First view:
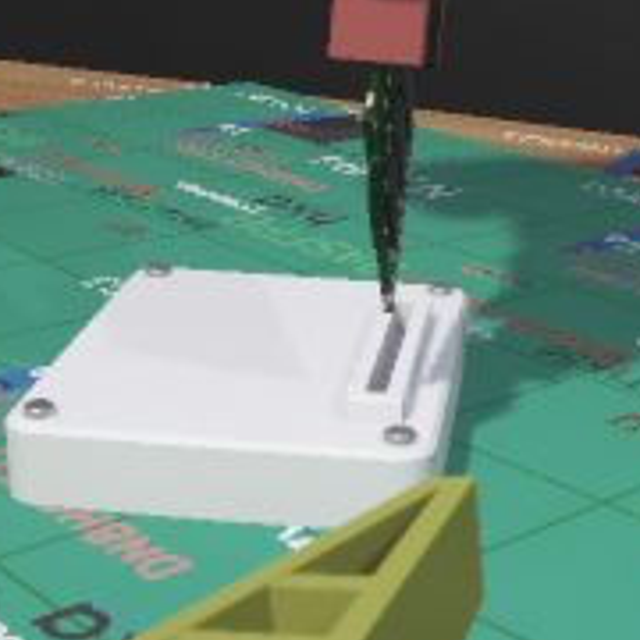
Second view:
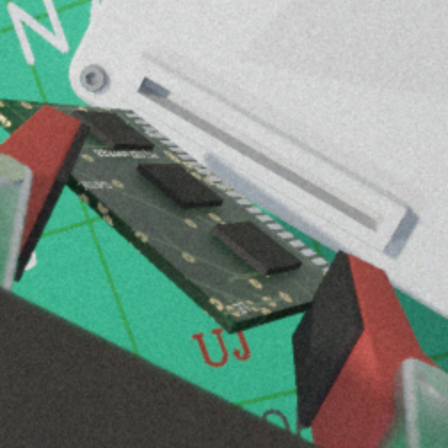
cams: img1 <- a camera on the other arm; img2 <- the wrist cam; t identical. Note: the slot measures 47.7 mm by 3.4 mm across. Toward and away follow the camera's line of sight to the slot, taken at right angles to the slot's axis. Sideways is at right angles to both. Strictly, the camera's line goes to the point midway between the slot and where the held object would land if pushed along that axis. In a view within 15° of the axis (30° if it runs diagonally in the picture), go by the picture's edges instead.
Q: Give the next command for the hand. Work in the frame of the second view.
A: Swing the held board's rear end 25° to the right and 7° away from the viewer, pivoting on its leading end. Move the held board 1.0 mm to the right. Then push it straight in.
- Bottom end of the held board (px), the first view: [399, 217]
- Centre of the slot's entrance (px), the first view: [392, 343]
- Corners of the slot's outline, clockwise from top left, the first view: [396, 300], [415, 302], [386, 393], [364, 391]
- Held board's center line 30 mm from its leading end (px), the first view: [385, 63]
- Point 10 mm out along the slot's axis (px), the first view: [393, 285]
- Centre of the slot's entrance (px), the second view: [257, 152]
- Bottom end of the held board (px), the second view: [232, 194]
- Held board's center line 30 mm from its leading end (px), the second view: [120, 200]
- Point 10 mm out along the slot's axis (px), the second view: [249, 170]
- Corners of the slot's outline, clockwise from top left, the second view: [144, 75], [385, 216], [376, 232], [136, 92]
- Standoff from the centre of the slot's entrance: 21.8 mm
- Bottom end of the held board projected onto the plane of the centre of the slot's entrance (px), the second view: [250, 152]
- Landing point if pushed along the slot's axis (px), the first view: [394, 345]
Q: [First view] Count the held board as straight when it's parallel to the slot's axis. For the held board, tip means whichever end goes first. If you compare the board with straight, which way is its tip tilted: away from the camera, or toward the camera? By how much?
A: Away from the camera, 25 degrees
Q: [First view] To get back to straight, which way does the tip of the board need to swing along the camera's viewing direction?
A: Toward the camera
